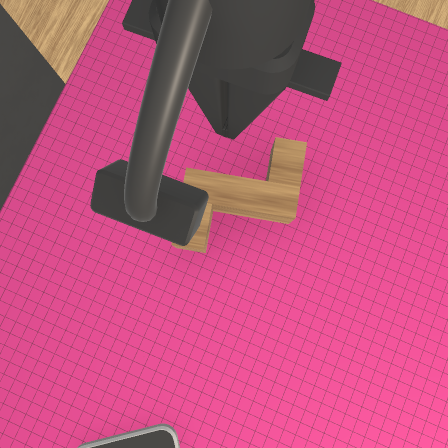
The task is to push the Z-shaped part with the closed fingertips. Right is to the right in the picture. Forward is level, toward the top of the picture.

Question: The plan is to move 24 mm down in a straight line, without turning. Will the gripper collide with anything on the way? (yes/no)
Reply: yes
